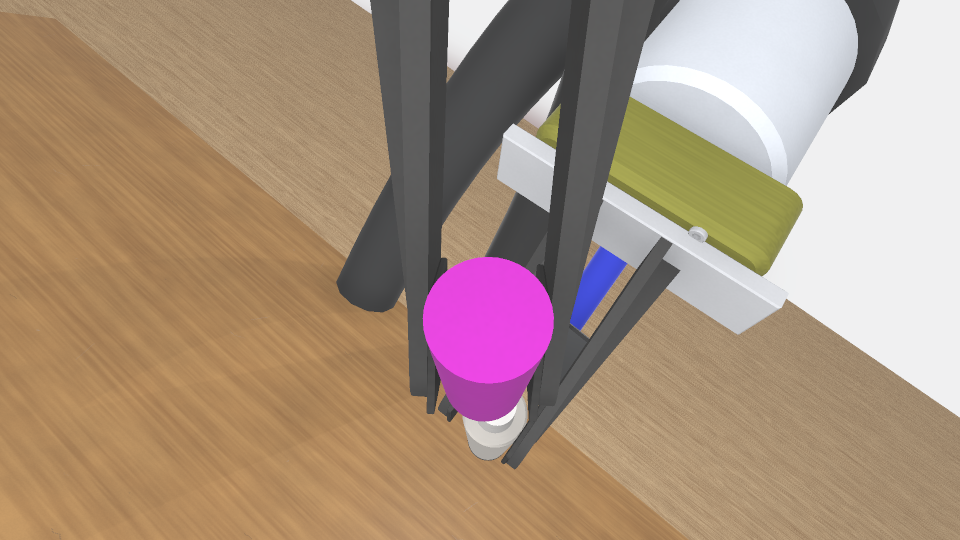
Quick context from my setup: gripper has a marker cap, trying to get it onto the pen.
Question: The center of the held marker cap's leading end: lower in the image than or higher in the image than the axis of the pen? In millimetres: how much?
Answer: 0.5 mm higher
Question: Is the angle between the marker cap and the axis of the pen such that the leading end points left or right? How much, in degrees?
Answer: 0°
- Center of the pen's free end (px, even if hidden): (498, 399)
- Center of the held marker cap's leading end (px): (483, 380)
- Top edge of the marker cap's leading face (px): (483, 341)
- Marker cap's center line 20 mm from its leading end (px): (485, 357)
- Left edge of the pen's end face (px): (491, 399)
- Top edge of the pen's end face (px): (498, 392)
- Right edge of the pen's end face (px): (505, 399)
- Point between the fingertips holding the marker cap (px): (483, 390)
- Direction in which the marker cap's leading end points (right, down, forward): [0.00, 0.36, 0.93]
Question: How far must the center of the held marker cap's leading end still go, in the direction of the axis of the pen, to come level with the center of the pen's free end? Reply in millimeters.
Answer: Hard to tell when looking along the axis: about 12 to 25 mm. A side view would settle it.
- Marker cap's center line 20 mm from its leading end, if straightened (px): (485, 357)
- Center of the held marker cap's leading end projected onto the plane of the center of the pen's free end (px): (482, 397)
